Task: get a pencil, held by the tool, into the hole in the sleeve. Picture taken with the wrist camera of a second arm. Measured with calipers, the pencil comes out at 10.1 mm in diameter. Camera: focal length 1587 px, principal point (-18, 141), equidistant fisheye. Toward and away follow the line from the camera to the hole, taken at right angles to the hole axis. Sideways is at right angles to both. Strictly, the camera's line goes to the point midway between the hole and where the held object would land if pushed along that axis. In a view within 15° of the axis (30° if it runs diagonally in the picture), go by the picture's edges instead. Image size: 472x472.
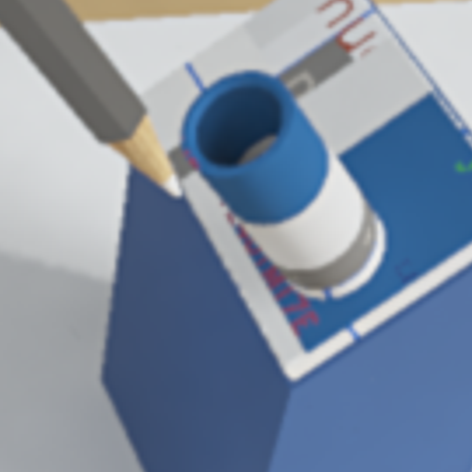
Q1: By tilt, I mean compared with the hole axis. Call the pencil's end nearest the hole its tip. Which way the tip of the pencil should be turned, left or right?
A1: It should be turned to the right.

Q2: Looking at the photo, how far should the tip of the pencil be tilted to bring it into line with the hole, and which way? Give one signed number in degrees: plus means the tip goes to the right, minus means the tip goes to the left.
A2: 2°

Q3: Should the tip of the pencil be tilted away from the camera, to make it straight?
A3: No

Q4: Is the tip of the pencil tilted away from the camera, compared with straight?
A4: Yes

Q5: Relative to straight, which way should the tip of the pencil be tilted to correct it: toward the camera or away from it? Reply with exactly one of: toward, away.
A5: toward

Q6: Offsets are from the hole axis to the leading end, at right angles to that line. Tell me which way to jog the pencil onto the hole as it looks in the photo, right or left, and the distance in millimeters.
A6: Right, 15 millimeters

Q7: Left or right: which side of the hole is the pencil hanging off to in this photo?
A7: left

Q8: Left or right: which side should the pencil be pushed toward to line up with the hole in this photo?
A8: right

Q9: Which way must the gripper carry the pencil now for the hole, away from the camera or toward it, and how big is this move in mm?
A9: Away from the camera, 4 mm.

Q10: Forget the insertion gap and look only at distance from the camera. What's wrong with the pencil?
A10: Too close to the camera.
